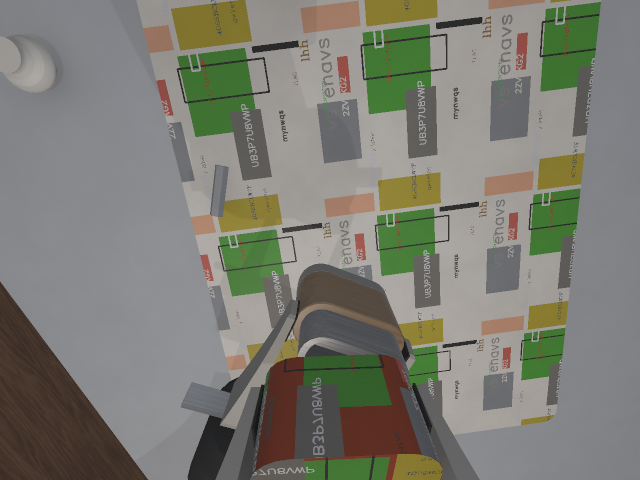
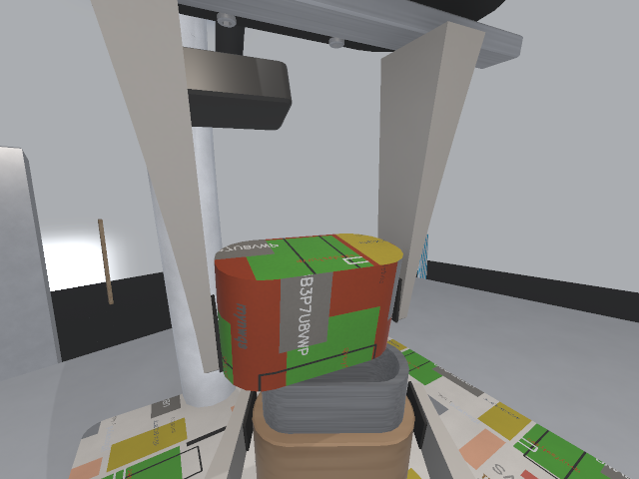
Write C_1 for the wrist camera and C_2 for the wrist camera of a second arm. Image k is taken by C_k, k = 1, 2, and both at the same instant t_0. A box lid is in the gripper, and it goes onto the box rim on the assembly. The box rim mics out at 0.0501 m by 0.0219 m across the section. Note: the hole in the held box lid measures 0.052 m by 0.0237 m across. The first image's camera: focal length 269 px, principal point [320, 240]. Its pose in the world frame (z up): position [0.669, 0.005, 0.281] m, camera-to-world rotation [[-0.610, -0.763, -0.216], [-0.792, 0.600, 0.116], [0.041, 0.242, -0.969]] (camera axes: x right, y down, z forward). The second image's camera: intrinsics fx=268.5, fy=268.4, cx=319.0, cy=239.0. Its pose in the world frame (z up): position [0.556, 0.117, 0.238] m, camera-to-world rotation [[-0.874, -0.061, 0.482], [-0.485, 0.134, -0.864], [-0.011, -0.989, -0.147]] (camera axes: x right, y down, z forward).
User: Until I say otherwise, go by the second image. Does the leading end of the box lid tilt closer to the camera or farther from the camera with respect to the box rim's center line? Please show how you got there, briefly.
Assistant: If it were straight, the box lid would be seen about 53° from end-on
It's seen about 50° from end-on
Its tail end leans 53 - 50 = 3° closer to the camera, so its leading end points farther from the camera
Answer: Farther

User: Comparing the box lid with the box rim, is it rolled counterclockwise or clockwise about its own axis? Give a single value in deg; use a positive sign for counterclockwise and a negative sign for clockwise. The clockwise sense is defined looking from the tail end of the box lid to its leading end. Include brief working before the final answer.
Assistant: Across its leading end, its midline runs from [221, 365] to [378, 326]
Matched to the box rim, that would run from [225, 339] to [391, 347]
So it's rolled about 23° counterclockwise
Answer: 23

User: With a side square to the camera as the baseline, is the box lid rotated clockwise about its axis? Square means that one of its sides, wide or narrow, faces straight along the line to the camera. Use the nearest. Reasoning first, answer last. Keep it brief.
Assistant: Across its leading end, its midline runs from [221, 365] to [378, 326]
Square to the camera, that would run from [226, 338] to [392, 348]
So it's rolled about 24° counterclockwise
Answer: No

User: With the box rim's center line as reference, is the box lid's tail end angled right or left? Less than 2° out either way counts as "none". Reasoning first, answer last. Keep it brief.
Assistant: Leading end at [309, 343]
30 mm back along its center line: [315, 260]
If it were straight, that would be at [309, 258]
The difference has a component of 6.1 px right
At about 3.34 px/mm, that's 6.1 / 3.34 = 1.8 mm
Its tail end leans asin(1.8 / 30) = 3° that way, so its leading end points left
Answer: Right

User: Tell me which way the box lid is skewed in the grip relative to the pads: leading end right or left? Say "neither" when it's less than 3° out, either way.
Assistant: neither

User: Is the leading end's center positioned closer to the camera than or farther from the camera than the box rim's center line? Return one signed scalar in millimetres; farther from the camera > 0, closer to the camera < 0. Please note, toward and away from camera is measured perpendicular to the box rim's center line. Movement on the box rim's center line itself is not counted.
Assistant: -1.3
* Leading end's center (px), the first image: [336, 379]
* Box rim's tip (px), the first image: [354, 368]
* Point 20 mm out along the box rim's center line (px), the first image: [361, 413]
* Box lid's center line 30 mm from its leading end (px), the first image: [345, 470]
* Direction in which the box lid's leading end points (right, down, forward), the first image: [-0.04, -0.43, 0.90]
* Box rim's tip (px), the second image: [334, 360]
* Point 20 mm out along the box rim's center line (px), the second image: [335, 308]
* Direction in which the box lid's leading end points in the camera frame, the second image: [-0.07, 0.94, 0.33]
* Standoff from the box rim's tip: 7.7 mm
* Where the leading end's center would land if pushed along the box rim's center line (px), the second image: [309, 362]
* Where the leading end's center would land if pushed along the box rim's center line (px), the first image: [335, 364]
